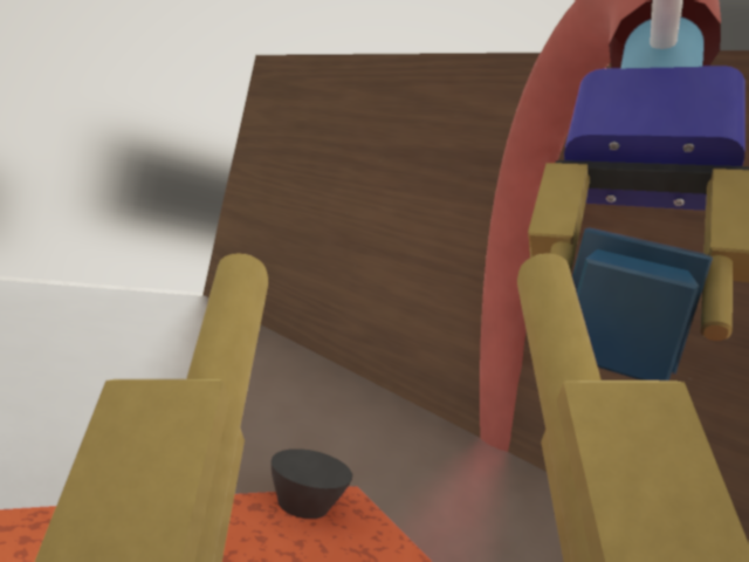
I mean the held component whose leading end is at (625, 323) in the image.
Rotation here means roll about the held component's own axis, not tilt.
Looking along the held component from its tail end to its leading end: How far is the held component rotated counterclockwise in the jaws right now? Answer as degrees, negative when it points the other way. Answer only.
9
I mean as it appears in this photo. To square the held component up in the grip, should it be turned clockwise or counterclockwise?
Counterclockwise
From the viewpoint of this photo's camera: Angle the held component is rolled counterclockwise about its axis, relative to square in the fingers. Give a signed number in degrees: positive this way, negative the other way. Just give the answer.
-9
